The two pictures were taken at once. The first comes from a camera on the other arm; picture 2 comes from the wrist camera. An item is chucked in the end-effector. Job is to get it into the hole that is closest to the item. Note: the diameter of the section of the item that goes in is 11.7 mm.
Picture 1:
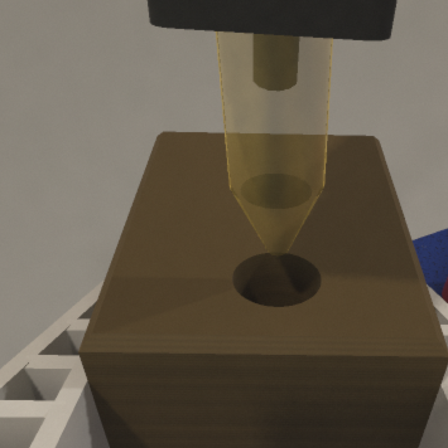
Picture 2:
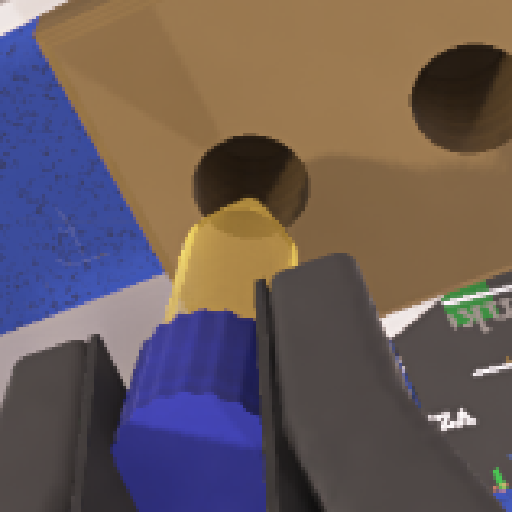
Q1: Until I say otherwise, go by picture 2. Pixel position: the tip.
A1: (250, 210)
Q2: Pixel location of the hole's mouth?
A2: (250, 187)
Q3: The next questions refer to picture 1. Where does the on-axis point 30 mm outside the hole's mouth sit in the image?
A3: (283, 51)
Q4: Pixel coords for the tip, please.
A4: (277, 249)
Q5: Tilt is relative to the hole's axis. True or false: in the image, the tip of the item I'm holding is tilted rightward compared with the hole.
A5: True
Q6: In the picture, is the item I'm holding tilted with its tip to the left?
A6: No
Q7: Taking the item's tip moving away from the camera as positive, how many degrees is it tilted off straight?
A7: 4°
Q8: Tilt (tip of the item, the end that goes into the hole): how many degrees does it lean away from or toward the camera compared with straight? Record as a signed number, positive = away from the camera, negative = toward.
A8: 4°
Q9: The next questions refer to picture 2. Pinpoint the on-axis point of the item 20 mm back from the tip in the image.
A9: (230, 309)
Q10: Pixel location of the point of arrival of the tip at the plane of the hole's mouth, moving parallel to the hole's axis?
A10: (250, 187)
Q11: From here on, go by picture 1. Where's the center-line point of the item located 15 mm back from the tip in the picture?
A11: (276, 147)
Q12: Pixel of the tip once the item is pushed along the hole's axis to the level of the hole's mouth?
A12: (277, 278)
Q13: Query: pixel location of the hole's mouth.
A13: (276, 278)
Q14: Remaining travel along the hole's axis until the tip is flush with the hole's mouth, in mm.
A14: 5.0 mm
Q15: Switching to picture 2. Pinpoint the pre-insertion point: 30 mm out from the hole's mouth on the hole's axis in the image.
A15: (245, 339)
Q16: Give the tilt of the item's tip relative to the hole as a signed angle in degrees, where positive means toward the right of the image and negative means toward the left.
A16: +5°
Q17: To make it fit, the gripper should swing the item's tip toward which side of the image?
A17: Left
